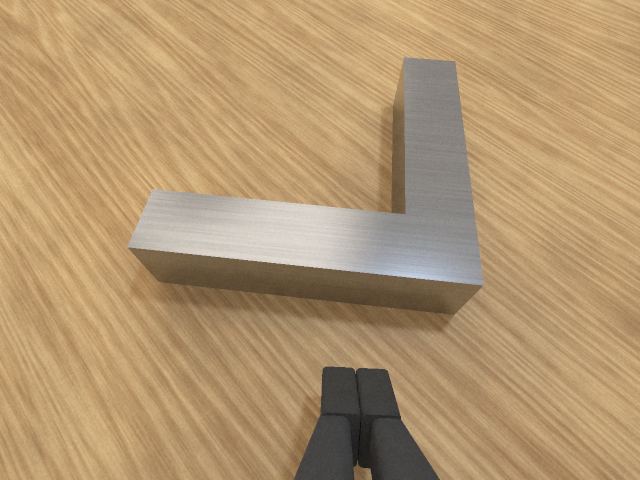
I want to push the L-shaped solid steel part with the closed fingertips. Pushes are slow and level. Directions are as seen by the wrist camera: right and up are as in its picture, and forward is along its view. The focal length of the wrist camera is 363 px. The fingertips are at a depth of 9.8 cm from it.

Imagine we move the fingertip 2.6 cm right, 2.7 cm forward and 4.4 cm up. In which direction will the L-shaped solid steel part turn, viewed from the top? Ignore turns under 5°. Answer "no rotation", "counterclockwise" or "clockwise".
counterclockwise

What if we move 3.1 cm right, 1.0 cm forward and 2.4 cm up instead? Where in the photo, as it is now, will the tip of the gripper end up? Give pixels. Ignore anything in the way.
[453, 297]
